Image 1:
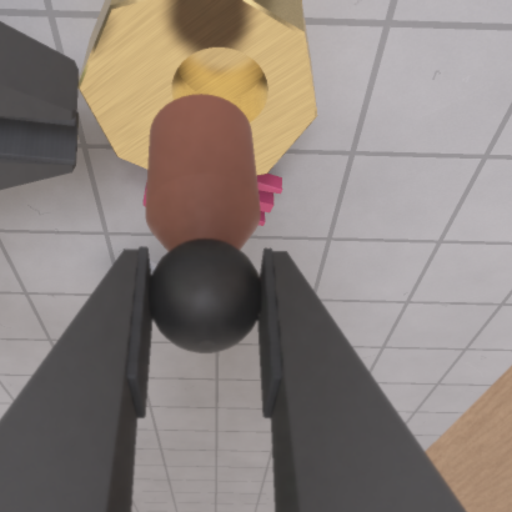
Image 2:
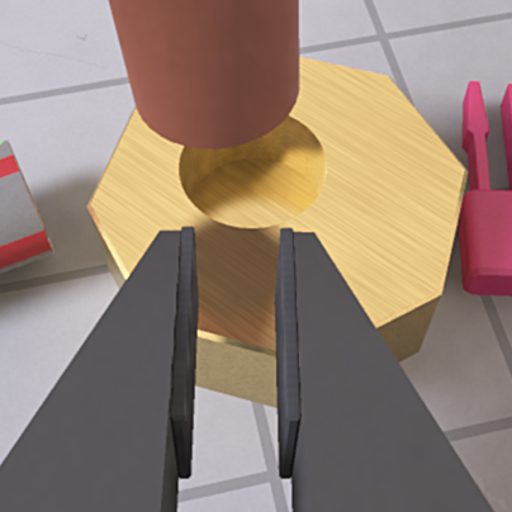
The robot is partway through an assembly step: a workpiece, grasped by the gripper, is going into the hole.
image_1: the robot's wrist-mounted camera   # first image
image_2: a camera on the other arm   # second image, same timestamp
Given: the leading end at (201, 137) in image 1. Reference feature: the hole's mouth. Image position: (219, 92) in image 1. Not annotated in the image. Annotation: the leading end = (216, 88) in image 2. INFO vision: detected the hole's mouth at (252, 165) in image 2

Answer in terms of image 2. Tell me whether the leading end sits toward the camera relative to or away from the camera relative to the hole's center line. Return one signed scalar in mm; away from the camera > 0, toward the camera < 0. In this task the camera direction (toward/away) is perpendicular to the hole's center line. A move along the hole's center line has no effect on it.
-5
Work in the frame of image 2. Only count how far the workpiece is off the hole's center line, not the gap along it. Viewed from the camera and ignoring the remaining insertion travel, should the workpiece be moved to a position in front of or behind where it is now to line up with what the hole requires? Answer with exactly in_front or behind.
behind
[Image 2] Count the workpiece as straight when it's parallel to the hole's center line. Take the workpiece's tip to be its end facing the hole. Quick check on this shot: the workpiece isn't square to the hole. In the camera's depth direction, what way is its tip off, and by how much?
Toward the camera, 3.1°
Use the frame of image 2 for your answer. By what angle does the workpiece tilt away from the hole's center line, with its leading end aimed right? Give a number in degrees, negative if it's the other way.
2.1
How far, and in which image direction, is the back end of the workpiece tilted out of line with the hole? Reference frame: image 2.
2.1° to the left
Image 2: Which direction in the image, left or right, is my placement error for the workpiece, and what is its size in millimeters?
Left, 5 mm
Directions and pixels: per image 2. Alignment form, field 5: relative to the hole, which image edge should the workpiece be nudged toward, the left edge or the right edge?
Right edge
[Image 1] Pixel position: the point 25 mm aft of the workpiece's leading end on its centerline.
(203, 211)
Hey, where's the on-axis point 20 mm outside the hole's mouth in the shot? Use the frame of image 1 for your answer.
(218, 140)
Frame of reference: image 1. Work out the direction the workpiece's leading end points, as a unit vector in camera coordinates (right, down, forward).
[-0.05, -0.82, 0.57]
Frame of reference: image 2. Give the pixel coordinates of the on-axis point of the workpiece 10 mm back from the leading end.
(209, 35)
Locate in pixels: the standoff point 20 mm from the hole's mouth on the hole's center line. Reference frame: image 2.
(250, 88)
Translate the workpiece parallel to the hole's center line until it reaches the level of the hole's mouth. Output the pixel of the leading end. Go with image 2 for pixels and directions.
(225, 189)
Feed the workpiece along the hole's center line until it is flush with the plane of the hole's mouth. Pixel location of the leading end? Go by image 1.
(205, 73)
